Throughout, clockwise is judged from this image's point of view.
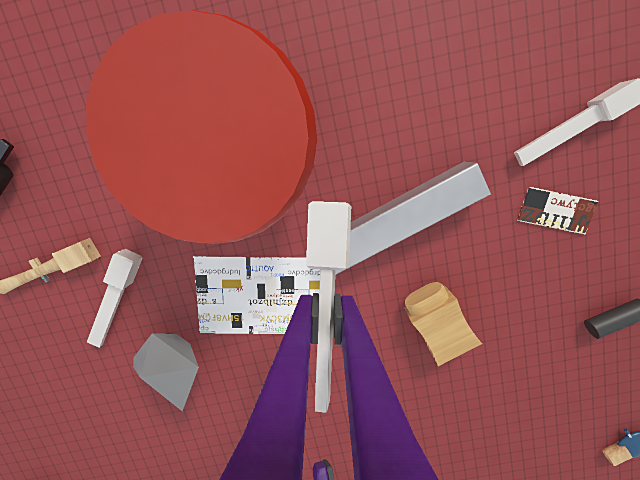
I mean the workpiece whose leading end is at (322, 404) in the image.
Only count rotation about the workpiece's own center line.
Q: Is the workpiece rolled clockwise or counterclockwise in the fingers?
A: clockwise
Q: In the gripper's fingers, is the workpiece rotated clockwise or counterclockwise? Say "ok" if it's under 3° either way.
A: clockwise
